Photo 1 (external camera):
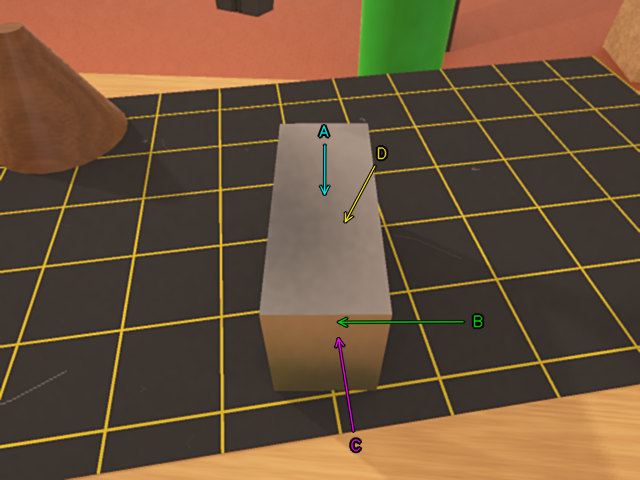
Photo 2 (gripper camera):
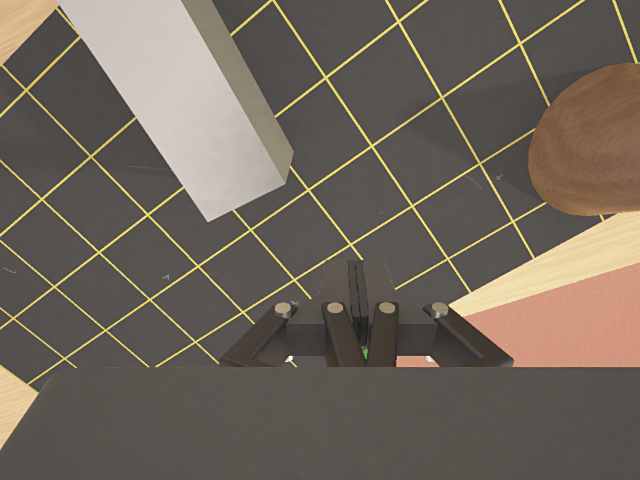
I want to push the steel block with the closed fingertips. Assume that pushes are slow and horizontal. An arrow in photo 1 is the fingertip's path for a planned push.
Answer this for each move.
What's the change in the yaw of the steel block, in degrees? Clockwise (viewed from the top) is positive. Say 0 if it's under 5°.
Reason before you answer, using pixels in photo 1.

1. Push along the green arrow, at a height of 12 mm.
Center of mass: (324, 246)
Path: (463, 321) to (338, 322)
Looking along the push, its line passes 27 mm left of the center of mass.
Pushing on the left turns it clockwise.
Answer: 42
